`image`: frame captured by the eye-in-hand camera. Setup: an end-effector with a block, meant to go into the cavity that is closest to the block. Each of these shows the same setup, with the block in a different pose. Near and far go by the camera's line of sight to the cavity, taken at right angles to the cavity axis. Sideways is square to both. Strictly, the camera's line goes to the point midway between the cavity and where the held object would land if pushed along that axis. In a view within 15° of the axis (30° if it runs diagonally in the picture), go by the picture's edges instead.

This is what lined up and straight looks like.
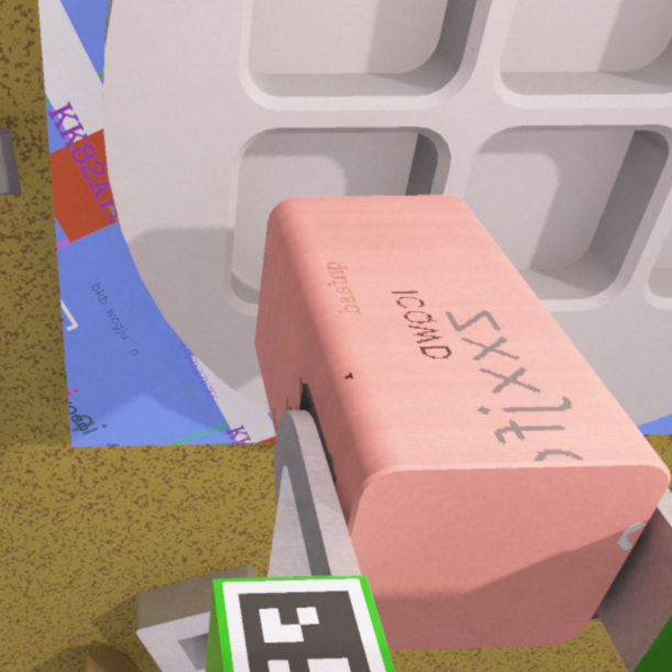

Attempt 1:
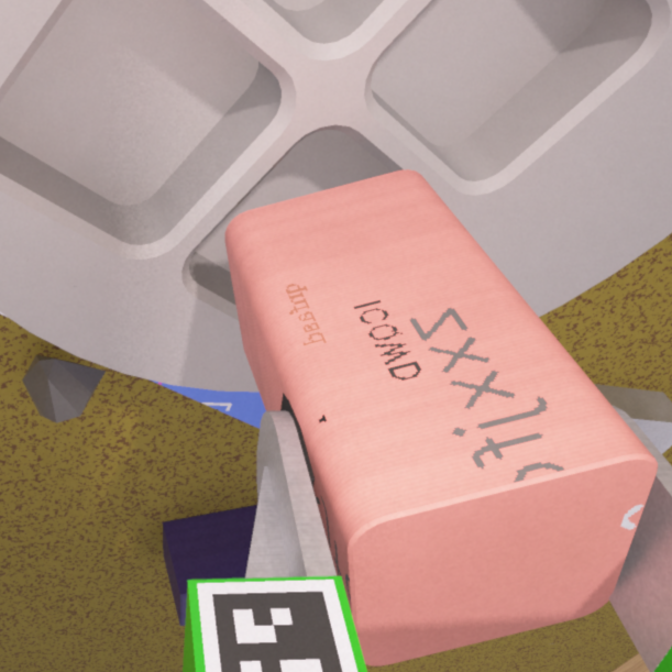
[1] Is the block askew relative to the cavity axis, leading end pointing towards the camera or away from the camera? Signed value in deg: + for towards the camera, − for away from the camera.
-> -5
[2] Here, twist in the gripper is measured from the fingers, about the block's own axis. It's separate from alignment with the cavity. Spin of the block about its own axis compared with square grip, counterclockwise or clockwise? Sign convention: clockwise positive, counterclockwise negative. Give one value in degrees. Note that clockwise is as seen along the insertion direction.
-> -12
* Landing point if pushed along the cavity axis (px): x=309, y=238
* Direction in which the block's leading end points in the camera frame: [-0.15, -0.66, 0.74]

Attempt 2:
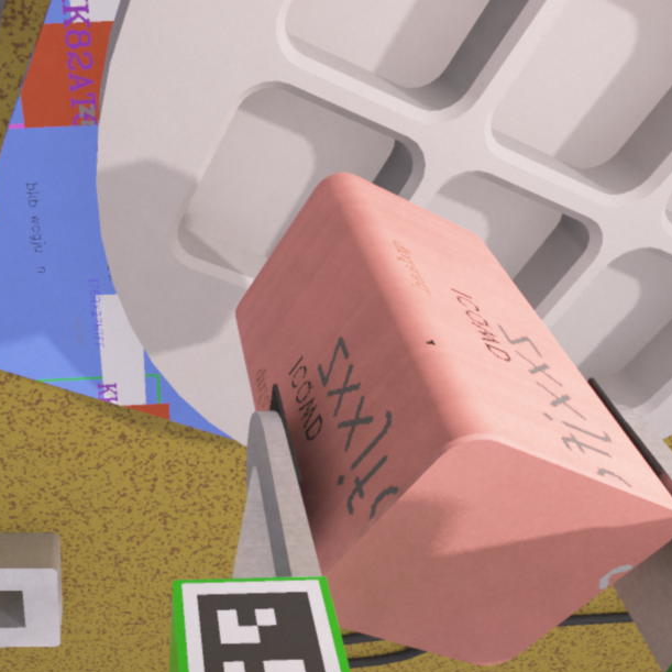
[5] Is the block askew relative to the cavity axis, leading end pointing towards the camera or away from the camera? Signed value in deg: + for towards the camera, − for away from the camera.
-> 0
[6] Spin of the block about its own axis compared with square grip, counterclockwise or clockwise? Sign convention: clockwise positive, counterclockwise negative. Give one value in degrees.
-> 26
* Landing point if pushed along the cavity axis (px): x=328, y=221
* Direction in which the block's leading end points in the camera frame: [-0.04, -0.61, 0.79]

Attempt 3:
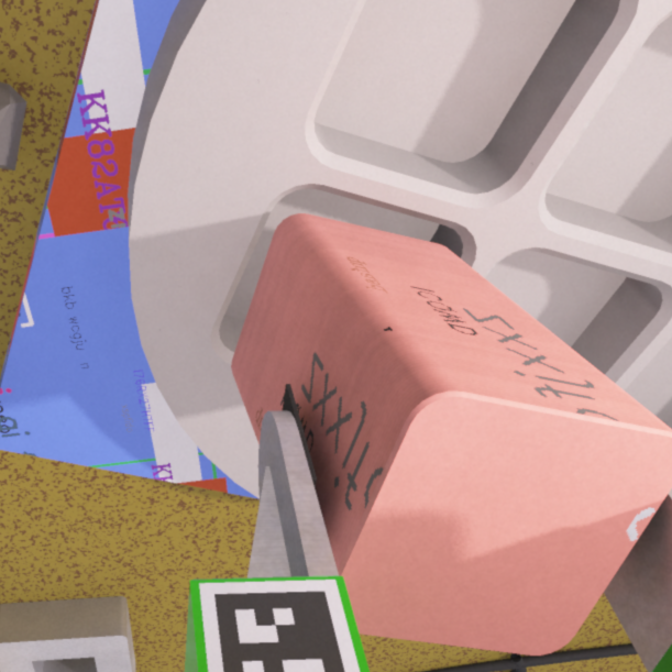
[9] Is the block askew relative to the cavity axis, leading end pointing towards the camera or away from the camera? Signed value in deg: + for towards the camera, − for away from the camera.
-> -9
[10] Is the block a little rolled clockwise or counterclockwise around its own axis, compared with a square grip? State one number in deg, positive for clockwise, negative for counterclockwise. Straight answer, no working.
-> 14
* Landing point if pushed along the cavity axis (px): x=332, y=297
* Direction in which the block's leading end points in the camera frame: [-0.08, -0.46, 0.88]

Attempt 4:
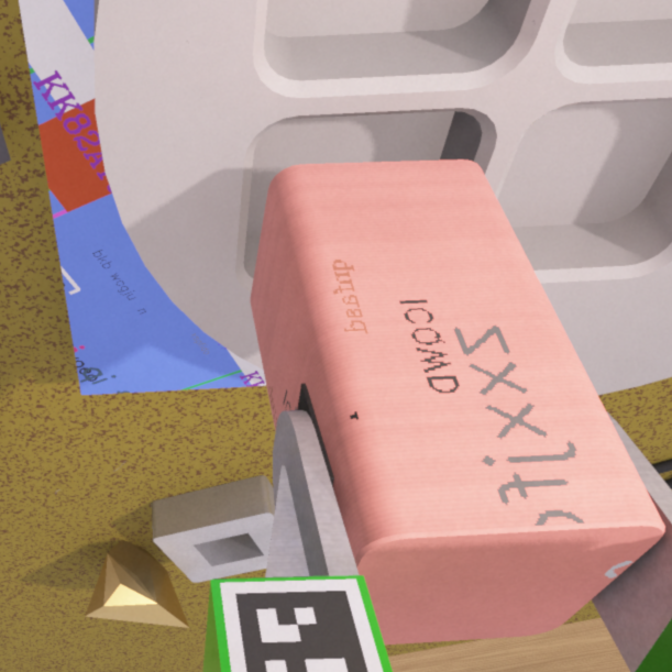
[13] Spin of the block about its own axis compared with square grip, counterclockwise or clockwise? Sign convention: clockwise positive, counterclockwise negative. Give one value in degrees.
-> 0
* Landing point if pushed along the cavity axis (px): x=347, y=209
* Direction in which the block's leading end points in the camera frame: [-0.07, -0.78, 0.62]

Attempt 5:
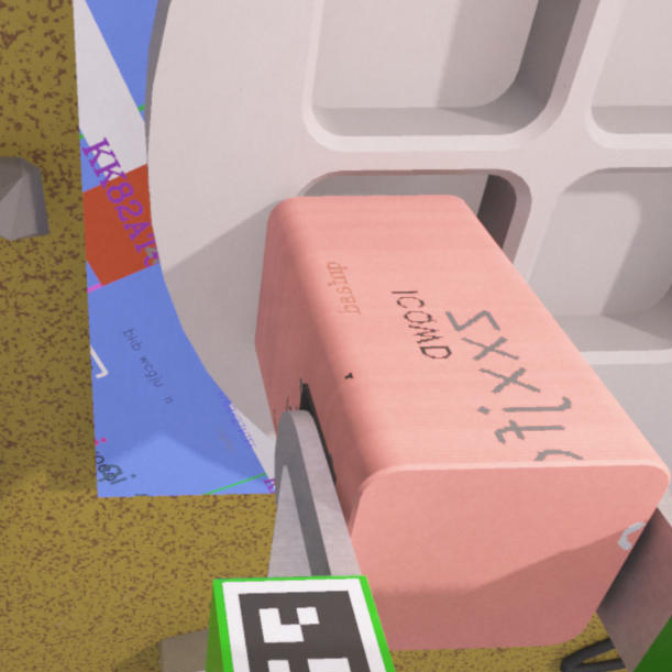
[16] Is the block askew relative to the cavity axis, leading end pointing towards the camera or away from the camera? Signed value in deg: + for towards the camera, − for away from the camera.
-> 0
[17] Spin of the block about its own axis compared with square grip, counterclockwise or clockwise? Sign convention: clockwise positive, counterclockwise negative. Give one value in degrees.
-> 0
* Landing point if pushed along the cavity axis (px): x=354, y=279
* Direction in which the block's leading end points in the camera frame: [-0.04, -0.61, 0.79]

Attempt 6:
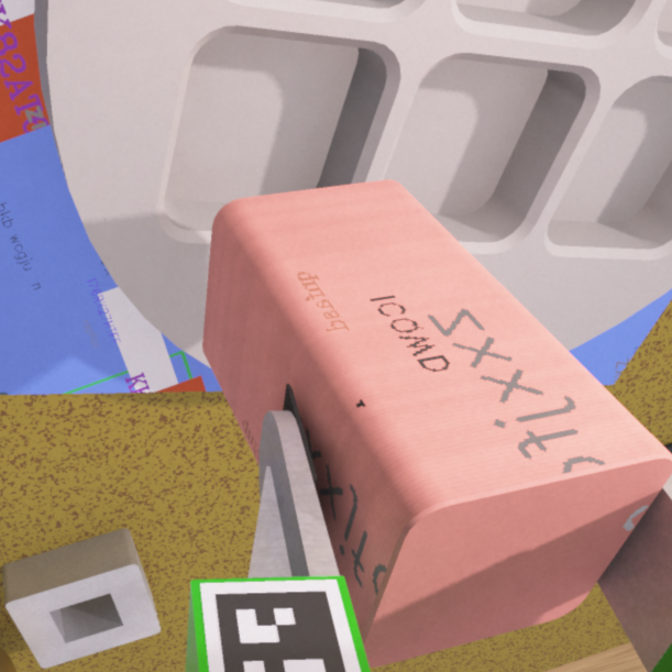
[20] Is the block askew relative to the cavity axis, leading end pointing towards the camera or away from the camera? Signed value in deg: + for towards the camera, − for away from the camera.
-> 3
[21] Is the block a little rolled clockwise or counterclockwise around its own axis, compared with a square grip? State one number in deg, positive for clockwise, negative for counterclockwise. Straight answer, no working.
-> 1
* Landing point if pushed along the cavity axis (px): x=257, y=211
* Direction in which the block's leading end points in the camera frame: [-0.26, -0.65, 0.72]
